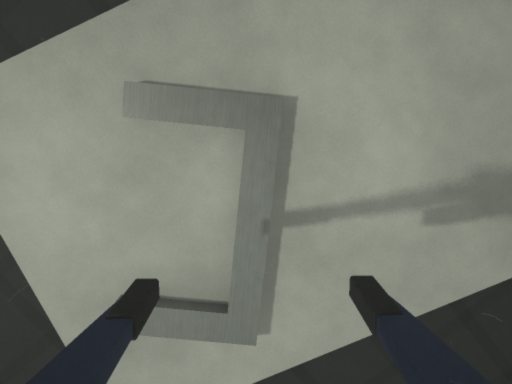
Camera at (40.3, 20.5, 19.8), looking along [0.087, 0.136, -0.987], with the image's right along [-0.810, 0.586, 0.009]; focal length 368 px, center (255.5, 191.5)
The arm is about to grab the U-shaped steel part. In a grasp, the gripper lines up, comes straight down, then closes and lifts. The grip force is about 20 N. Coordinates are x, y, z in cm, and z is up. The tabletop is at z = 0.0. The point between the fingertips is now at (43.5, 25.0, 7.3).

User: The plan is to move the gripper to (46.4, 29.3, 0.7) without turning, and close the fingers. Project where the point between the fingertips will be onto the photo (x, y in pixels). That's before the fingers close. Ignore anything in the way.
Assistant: (256, 325)

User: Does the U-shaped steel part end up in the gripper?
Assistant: No.
